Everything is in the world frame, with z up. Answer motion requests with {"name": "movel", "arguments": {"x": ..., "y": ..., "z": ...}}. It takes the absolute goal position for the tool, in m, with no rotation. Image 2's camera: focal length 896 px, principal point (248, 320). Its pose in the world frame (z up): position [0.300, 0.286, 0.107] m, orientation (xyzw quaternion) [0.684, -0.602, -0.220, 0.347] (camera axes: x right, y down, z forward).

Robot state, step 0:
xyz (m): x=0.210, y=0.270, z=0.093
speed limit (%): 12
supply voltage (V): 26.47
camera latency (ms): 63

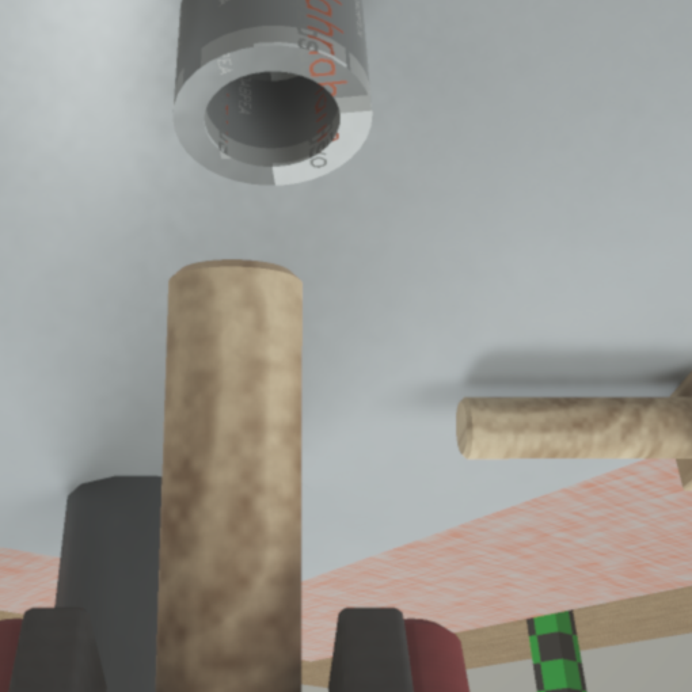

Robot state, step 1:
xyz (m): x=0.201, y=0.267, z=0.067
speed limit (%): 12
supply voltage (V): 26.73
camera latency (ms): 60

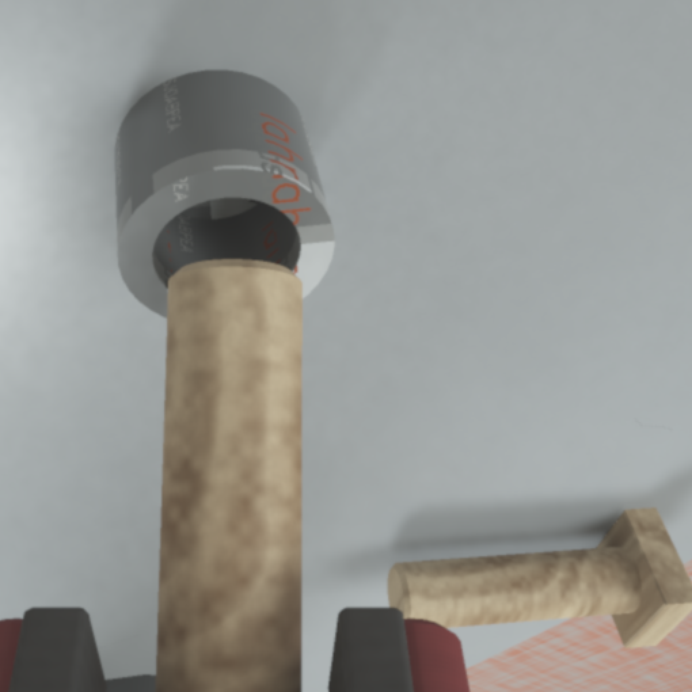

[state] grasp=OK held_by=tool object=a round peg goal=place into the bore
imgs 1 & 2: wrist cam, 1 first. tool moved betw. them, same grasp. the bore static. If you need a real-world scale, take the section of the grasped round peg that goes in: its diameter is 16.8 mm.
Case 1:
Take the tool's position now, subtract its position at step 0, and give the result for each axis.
x=-0.009, y=-0.003, z=-0.026
